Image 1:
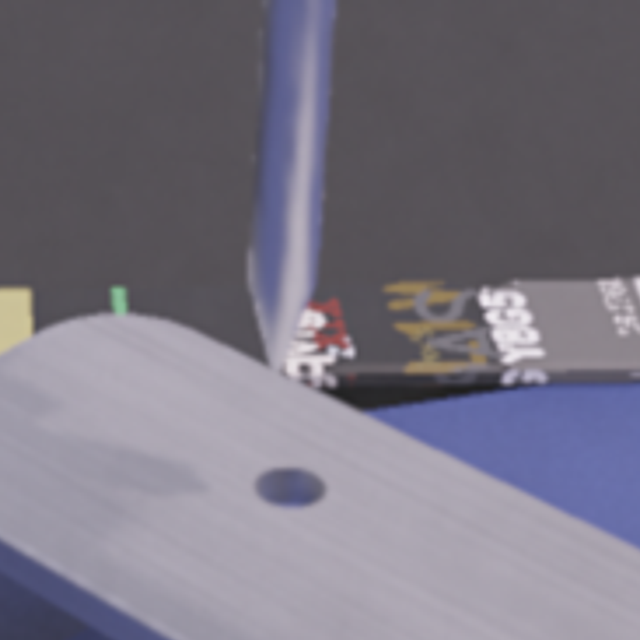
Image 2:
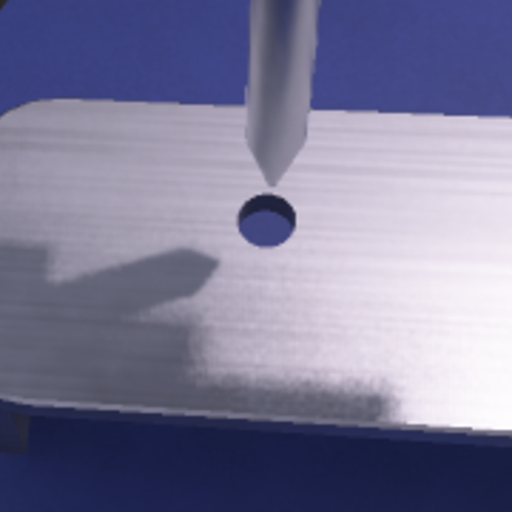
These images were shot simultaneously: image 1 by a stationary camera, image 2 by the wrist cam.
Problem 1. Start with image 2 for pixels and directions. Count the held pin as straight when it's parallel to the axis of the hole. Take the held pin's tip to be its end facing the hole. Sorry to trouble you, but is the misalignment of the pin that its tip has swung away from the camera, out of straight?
No
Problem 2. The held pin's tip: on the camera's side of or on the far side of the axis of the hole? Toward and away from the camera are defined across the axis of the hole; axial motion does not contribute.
camera's side
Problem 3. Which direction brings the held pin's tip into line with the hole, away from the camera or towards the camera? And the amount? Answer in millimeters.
2 mm away
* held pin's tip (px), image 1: (276, 369)
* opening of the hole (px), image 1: (290, 487)
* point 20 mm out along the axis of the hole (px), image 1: (302, 240)
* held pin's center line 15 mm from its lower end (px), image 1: (288, 170)
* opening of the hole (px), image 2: (266, 220)
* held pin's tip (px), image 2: (272, 183)
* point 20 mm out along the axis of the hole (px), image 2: (280, 96)
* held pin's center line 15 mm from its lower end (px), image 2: (280, 70)
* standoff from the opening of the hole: 11 mm
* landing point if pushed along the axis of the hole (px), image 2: (265, 243)
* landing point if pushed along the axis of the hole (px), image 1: (270, 499)
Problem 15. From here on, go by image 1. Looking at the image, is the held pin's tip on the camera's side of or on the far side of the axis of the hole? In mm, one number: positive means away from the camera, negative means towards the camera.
-2
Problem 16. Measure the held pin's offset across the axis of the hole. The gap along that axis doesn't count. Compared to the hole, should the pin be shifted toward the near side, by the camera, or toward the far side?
Toward the far side, 2 mm.
